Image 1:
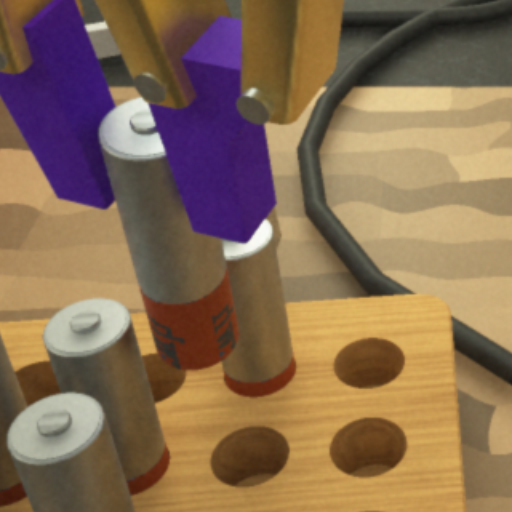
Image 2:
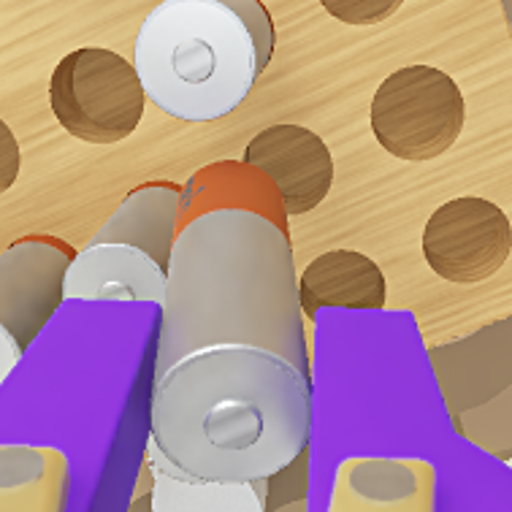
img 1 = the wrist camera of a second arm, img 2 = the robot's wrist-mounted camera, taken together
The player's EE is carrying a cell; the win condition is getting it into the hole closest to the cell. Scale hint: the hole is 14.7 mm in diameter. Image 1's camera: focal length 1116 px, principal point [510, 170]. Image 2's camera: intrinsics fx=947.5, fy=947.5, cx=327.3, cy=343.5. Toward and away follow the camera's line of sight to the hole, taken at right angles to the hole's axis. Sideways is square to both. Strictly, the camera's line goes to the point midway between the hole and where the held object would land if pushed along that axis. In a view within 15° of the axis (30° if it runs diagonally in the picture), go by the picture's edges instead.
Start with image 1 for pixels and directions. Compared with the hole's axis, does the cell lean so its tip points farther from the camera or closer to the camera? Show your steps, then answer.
Tip at [197, 338]
50 mm back along its center line: [148, 125]
If it were straight, that would be at [141, 97]
The difference has a component of 25.6 px closer to the camera
At about 3.46 px/mm, that's 25.6 / 3.46 = 7.4 mm
Its back end leans asin(7.4 / 50) = 9° that way, so its tip points farther from the camera
So: farther
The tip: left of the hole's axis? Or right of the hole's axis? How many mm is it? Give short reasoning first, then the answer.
Tip at [197, 338], hole at [250, 455]
Gap along the axis ≈ 28.3 mm
Pushed straight in, it lands at [222, 446]
Its miss has a component of 24.7 px left
Scale that way ≈ 5.49 px/mm
Offset = 24.7 / 5.49 = 4.5 mm
So: 4.5 mm left
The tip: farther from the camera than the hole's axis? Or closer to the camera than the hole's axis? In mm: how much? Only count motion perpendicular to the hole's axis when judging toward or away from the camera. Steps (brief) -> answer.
Image 1: tip at [197, 338], hole at [250, 455]
Image 2: tip at [231, 211], hole at [287, 170]
Let g be the gap along the axis, d the offset away from image 1's camera, and s the offset to the right in image 1
s ≈ -4.5 mm
In image 1 it looks 21.9 mm out along the axis: 0.67 g + 0.74 d + 0.01 s = 21.9
In image 2 it looks 6.8 mm out along the axis: 0.21 g - 0.61 d - 0.76 s = 6.8
Solving: g = 28.2 mm, d = 4.2 mm
So: 4.2 mm farther
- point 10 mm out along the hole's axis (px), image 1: [242, 419]
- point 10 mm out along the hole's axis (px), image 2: [284, 184]
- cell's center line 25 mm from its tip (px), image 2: [232, 293]
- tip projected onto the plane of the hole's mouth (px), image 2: [248, 167]
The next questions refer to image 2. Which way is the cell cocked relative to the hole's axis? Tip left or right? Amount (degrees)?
5° left
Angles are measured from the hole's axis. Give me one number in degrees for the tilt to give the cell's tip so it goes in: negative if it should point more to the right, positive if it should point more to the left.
-5°
